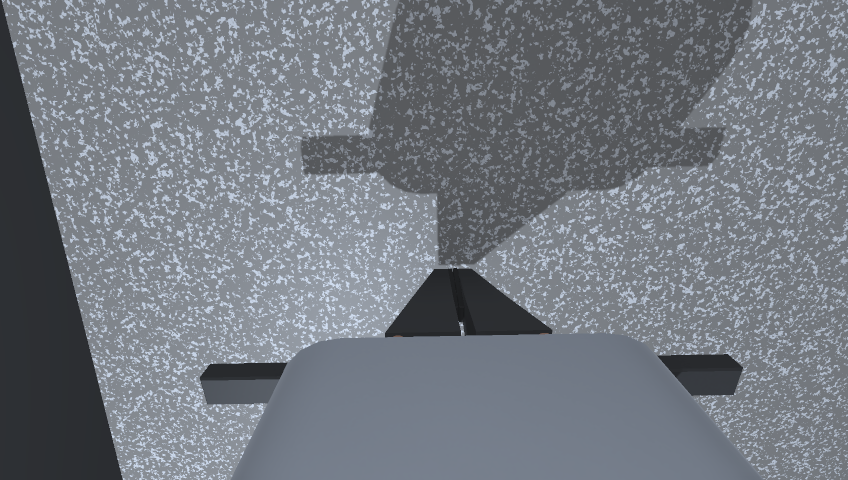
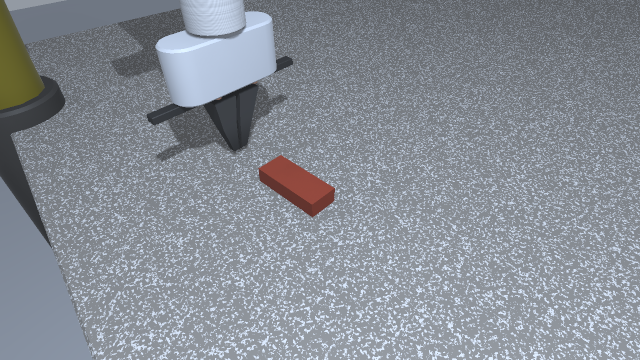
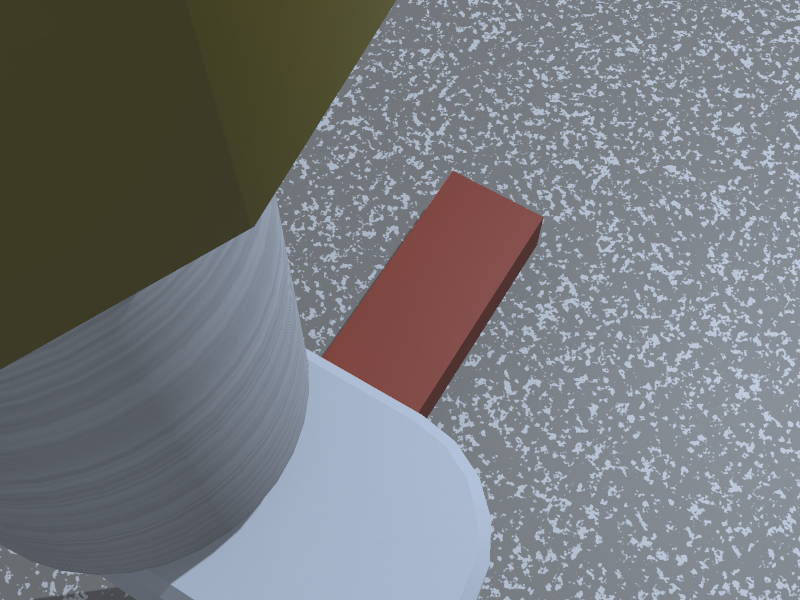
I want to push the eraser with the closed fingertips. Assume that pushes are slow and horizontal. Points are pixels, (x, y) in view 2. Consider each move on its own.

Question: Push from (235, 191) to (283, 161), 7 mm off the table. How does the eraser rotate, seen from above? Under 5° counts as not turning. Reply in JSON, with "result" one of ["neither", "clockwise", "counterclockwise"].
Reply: {"result": "clockwise"}

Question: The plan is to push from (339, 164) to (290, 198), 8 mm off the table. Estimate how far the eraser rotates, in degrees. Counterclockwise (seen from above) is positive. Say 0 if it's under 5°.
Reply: -51

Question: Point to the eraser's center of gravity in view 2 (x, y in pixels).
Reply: (295, 184)

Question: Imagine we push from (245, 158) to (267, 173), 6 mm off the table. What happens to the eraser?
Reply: It slides along with almost no turn.

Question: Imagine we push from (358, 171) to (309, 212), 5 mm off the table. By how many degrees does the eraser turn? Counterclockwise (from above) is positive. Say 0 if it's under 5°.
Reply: -44

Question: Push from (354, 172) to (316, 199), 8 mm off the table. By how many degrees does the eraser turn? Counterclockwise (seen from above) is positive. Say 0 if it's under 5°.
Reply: -31
